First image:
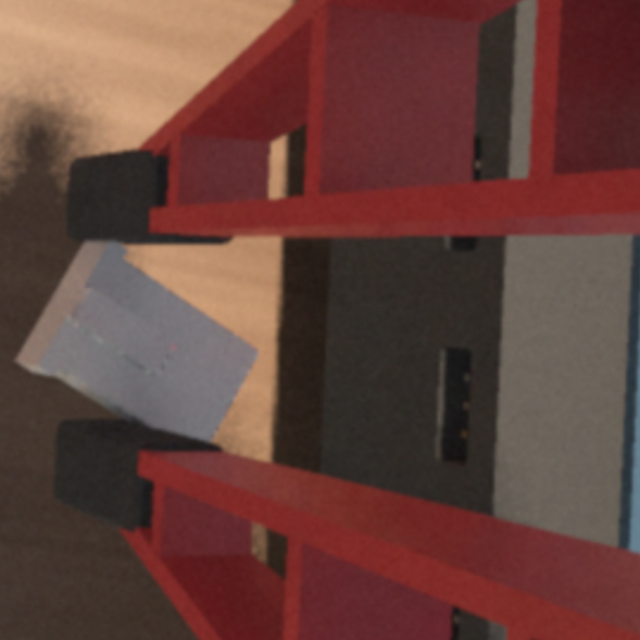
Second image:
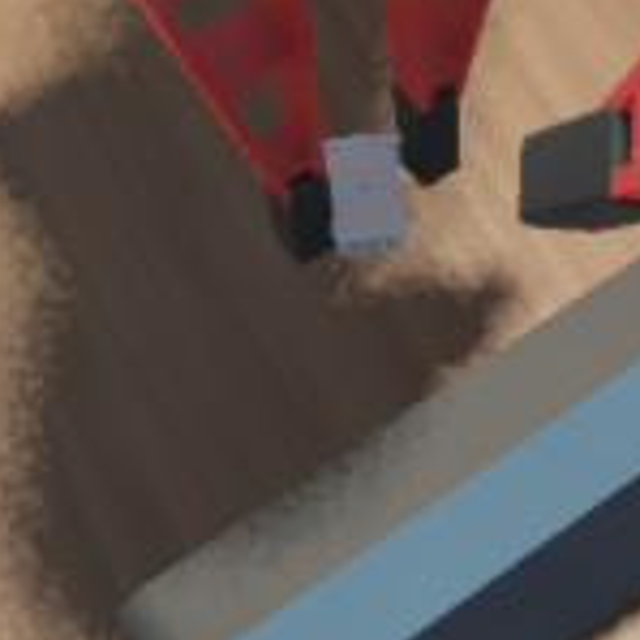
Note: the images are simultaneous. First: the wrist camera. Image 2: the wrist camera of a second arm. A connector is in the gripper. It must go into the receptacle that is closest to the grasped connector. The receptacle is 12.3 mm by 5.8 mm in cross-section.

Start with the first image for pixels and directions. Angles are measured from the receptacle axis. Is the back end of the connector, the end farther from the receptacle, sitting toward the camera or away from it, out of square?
Toward the camera

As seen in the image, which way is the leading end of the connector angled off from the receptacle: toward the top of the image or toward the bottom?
bottom

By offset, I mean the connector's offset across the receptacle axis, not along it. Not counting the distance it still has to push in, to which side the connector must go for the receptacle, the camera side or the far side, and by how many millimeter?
To the far side, 4.4 mm.

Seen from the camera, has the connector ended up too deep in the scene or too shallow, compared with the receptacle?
Too shallow
